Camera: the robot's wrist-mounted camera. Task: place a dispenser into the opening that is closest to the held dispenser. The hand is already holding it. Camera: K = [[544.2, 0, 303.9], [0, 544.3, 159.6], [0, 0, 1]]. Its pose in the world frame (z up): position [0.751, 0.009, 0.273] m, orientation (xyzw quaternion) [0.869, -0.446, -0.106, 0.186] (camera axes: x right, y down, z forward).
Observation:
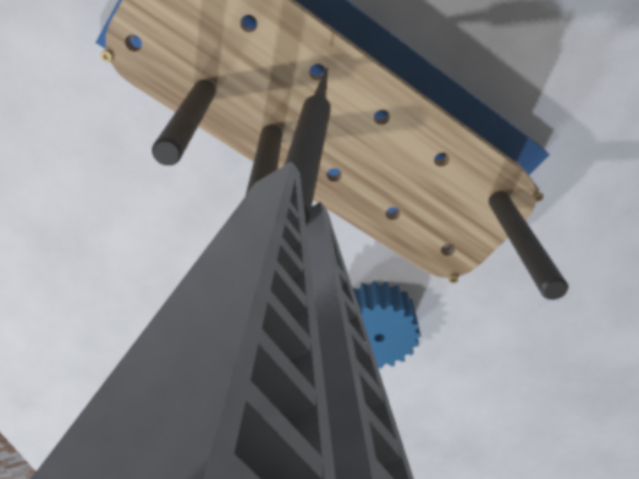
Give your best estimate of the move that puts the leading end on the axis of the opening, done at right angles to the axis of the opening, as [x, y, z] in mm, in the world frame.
[-4.7, 1.4, 0.0]
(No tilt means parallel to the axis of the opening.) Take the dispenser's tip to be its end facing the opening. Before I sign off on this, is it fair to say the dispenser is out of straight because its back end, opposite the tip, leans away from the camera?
Yes
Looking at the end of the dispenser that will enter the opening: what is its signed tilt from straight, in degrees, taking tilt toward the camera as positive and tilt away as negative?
4°
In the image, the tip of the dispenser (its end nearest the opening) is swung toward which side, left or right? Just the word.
right
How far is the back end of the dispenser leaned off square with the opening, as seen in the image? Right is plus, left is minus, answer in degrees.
-6°
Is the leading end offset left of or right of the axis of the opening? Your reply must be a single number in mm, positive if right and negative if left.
4.0
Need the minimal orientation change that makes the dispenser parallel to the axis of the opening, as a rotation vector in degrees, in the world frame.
[2, 7, 0]
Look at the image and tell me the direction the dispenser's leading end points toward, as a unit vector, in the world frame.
[0.12, -0.04, -0.99]
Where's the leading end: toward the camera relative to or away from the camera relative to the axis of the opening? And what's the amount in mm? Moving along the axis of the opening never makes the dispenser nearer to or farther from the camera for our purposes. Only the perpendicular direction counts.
Toward, 2.8 mm
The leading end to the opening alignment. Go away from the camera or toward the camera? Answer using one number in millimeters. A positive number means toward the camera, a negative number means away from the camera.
-2.8
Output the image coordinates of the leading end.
(327, 68)
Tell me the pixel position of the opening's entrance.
(317, 72)
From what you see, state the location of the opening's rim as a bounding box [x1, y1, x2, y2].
[308, 63, 326, 80]
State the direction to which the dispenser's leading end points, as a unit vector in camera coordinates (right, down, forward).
[0.12, -0.48, 0.87]
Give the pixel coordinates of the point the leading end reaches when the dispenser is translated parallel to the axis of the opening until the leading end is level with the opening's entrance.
(326, 65)
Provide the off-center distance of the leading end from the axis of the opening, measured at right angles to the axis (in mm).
4.9 mm
